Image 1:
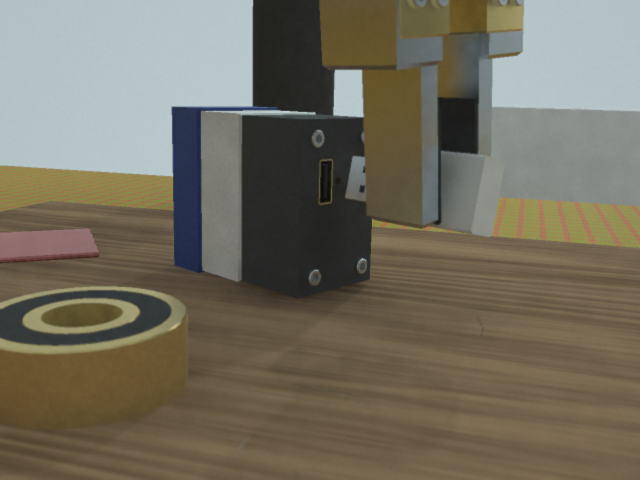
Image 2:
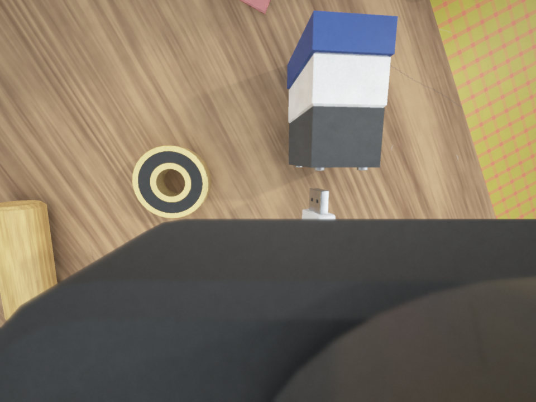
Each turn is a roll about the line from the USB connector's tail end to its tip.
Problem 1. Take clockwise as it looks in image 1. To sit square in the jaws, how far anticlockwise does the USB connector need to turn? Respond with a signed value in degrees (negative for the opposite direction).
19

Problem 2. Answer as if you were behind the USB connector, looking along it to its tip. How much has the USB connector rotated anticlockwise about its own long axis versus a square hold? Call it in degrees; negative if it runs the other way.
-19

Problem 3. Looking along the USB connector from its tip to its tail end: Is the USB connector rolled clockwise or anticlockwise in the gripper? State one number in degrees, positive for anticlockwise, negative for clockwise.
19

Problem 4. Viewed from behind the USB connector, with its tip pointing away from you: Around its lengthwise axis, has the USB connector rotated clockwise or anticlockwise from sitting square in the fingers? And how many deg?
Clockwise, 19 degrees
